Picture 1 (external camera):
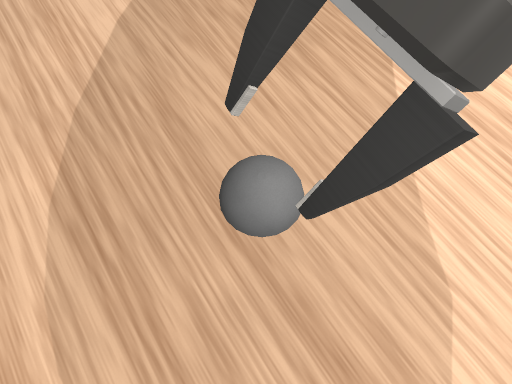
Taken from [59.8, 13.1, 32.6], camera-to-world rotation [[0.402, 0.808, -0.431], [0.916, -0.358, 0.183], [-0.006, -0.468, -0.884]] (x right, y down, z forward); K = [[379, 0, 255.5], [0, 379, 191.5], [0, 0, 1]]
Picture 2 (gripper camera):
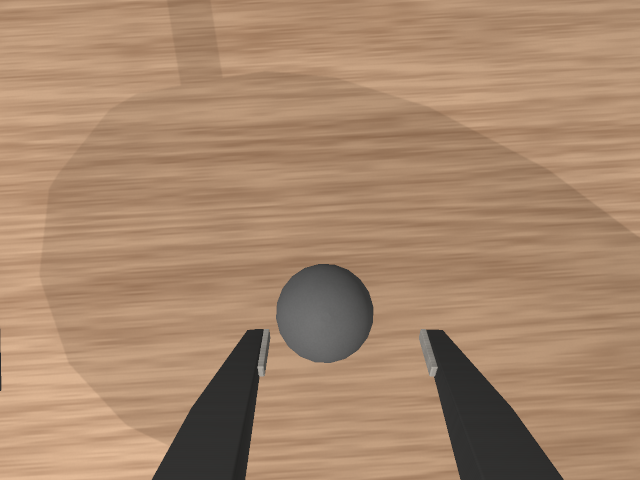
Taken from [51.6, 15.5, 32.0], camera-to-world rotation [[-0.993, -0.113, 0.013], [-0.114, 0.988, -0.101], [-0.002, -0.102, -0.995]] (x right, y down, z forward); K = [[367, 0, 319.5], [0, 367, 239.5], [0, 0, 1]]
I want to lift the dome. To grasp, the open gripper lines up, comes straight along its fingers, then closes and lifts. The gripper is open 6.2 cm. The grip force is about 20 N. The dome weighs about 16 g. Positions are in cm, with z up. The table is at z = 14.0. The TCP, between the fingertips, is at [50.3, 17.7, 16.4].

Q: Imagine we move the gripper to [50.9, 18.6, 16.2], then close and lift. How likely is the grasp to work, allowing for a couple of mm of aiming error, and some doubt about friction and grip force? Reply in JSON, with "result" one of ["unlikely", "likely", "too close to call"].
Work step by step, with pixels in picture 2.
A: Open fingertips: [253, 352] and [401, 352]
Their height above the table: 2.2 cm
Way in: clear.
Between the pads: nothing. They close 0.3 cm short of it.
Answer: {"result": "unlikely"}

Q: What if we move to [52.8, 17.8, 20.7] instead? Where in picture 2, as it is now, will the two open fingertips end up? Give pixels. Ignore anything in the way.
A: [167, 348] and [374, 348]

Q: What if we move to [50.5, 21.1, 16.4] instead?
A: [254, 417] and [407, 417]

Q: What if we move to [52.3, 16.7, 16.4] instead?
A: [226, 304] and [374, 304]

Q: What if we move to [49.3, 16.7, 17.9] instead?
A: [294, 315] and [458, 316]
